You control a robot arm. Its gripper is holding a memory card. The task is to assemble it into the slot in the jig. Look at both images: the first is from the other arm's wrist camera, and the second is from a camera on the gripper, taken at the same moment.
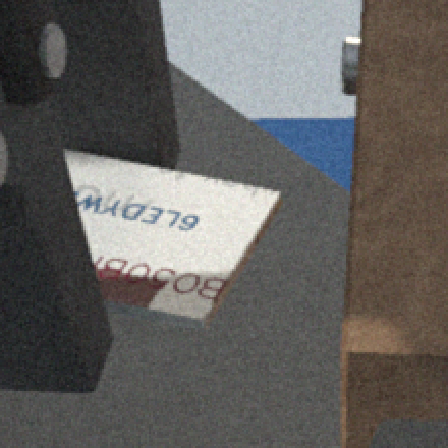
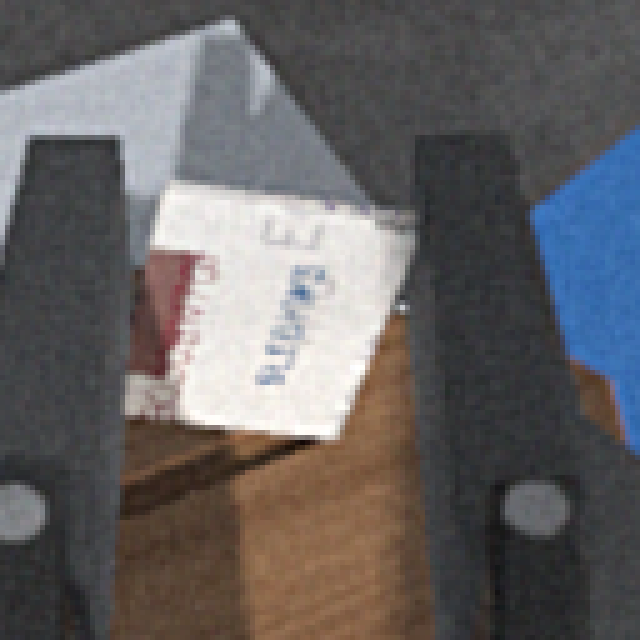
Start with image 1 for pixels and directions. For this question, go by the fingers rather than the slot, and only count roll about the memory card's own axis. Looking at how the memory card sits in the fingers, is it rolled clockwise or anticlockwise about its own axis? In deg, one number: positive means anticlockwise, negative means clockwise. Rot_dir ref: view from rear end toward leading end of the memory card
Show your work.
Across its leading end, its midline runs from (204, 325) to (282, 198)
Square in the fingers, that would run from (204, 327) to (282, 197)
So it's rolled about 1° anticlockwise
=> +1

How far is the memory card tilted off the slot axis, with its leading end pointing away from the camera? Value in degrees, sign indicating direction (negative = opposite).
-12

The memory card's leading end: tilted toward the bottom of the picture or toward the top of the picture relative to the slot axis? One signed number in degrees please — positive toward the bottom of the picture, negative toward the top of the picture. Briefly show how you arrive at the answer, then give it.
Leading end at (246, 257)
20 mm back along its center line: (90, 226)
If it were straight, that would be at (73, 248)
The difference has a component of 23.6 px toward the top of the picture
At about 8.12 px/mm, that's 23.6 / 8.12 = 2.9 mm
Its rear end leans asin(2.9 / 20) = 8° that way, so its leading end points toward the bottom of the picture
=> +8

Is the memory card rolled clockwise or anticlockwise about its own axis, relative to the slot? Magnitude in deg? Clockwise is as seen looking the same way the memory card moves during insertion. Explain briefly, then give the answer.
Across its leading end, its midline runs from (204, 325) to (282, 198)
Matched to the slot, that would run from (202, 289) to (282, 231)
So it's rolled about 24° clockwise
=> clockwise, 24 degrees

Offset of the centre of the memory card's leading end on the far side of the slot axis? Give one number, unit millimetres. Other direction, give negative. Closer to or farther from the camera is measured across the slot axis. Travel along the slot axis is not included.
-1.6
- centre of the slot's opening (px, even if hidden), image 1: (360, 295)
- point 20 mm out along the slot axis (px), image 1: (197, 287)
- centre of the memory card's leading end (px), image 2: (223, 419)
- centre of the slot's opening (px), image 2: (214, 464)
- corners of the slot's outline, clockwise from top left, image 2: (98, 490), (309, 408), (327, 435), (113, 520)
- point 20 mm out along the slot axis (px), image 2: (204, 355)
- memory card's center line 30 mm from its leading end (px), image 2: (289, 219)
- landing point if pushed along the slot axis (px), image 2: (229, 492)
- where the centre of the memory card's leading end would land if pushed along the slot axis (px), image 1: (362, 263)
